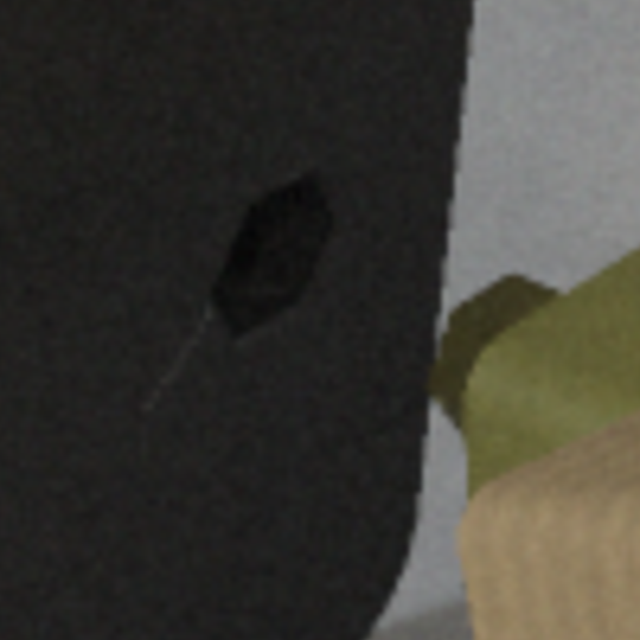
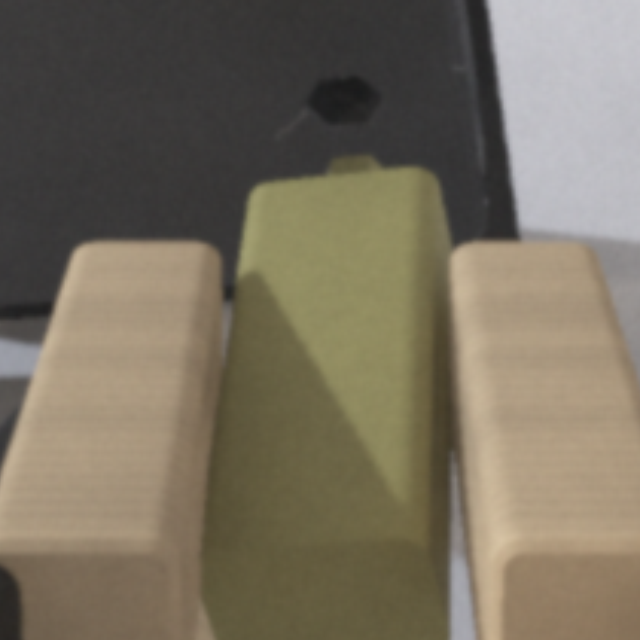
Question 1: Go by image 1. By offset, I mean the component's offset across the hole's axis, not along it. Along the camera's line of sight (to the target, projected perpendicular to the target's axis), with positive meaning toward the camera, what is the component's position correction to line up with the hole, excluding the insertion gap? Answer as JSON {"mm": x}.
{"mm": 0.9}
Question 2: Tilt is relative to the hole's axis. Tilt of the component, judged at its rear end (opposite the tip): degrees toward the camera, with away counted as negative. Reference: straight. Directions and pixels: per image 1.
7°
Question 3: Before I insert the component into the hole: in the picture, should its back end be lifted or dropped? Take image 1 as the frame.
Dropped
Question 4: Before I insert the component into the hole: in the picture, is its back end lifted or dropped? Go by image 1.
Lifted
